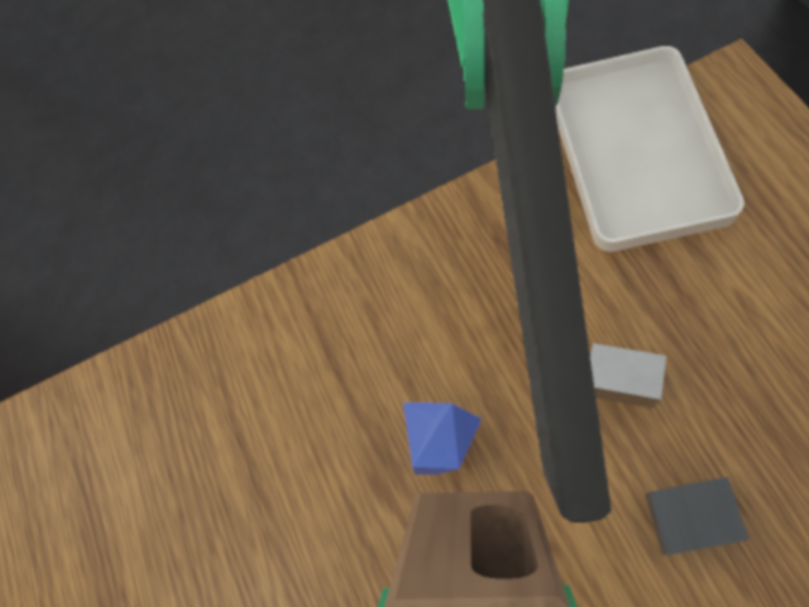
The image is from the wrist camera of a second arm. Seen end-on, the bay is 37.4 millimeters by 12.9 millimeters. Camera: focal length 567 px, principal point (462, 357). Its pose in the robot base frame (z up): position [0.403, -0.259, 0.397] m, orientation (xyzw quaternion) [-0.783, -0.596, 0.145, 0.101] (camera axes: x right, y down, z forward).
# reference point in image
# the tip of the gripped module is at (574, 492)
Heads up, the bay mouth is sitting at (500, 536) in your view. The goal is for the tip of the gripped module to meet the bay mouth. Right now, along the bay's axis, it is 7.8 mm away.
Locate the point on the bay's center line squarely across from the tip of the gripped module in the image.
(499, 500)
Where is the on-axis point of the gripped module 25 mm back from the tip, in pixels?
(558, 381)
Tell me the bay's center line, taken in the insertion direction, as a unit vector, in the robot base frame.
[0.87, -0.24, -0.43]
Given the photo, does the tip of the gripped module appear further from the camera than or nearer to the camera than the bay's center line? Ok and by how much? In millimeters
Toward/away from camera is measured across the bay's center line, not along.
6 mm further
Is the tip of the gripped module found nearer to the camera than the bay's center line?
No
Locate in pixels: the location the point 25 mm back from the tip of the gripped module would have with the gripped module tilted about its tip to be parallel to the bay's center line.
(573, 380)
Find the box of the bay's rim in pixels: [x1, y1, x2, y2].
[470, 504, 537, 579]
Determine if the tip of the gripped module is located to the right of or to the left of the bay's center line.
Right
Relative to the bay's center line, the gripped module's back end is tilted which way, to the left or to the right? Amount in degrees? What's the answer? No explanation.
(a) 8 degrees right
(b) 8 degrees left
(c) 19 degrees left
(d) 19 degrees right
b
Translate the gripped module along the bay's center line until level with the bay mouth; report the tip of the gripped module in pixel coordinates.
(574, 526)
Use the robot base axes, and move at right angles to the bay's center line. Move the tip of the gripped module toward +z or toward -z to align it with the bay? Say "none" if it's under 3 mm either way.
+z
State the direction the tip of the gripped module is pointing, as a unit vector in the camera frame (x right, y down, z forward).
[0.16, 0.98, 0.10]
